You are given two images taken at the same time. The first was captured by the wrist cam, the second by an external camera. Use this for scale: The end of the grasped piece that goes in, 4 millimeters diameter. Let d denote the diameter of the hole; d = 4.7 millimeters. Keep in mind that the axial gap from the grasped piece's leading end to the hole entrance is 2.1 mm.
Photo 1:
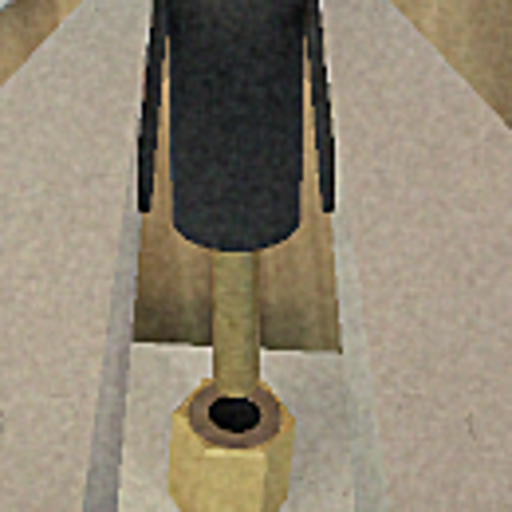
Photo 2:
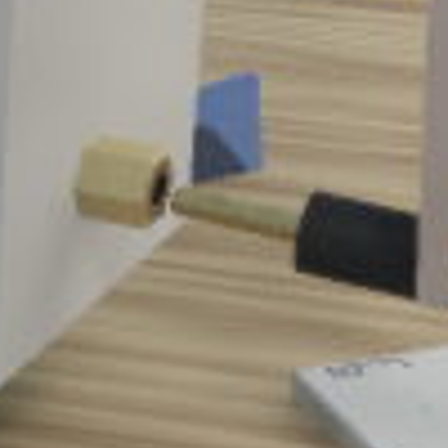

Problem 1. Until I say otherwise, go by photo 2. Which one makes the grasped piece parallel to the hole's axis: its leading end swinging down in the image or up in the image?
down
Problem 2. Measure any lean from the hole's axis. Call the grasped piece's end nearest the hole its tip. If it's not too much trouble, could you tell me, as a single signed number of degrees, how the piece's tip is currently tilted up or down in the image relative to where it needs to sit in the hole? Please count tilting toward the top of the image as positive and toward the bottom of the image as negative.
+2°
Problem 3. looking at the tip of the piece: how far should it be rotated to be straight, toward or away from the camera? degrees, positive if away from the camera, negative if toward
+5°
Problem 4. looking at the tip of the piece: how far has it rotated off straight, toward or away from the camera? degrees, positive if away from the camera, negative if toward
-5°
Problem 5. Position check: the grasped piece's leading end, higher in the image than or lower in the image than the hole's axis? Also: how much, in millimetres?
lower, 0.9 mm
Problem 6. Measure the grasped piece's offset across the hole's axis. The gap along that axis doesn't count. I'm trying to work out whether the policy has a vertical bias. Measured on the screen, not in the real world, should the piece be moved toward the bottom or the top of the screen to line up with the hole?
Top
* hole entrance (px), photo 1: (234, 413)
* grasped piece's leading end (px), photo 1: (236, 388)
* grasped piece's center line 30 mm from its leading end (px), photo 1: (236, 89)
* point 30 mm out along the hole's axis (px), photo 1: (259, 133)
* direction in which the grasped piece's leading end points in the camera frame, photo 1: [0.00, 0.91, 0.40]
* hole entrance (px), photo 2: (159, 189)
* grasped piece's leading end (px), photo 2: (174, 199)
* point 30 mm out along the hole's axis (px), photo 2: (377, 231)
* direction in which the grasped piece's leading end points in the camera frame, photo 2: [-0.97, -0.21, 0.11]
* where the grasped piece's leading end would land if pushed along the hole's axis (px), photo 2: (159, 196)
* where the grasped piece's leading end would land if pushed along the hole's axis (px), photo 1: (234, 406)
